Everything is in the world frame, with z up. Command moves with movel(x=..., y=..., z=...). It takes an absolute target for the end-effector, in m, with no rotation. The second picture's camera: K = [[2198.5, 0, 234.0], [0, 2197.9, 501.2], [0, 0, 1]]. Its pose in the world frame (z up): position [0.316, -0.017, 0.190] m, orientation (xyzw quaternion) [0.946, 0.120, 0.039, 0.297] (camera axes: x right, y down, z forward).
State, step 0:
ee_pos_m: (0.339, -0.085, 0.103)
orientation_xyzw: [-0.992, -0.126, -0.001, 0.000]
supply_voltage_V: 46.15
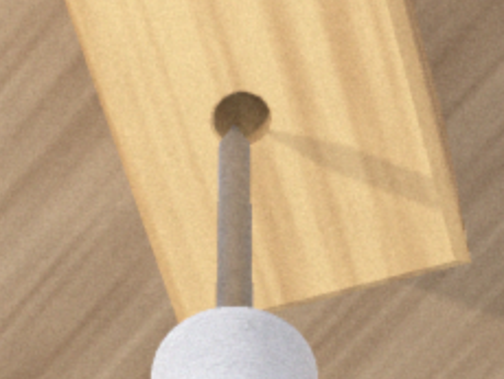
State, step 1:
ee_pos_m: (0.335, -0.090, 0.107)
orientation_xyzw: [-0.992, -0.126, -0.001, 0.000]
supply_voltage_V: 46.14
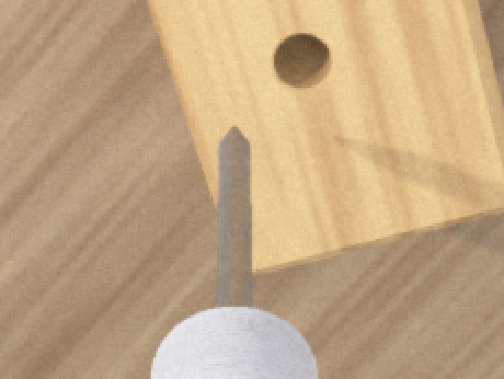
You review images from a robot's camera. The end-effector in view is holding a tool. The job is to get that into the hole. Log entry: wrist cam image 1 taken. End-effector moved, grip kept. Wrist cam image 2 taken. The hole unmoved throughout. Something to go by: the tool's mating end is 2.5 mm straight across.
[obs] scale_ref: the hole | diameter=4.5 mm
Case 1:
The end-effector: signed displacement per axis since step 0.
(-0.004, -0.005, 0.004)
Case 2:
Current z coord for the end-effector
0.107
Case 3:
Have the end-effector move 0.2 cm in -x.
movel(x=0.333, y=-0.090, z=0.107)
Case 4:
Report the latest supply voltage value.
46.14 V
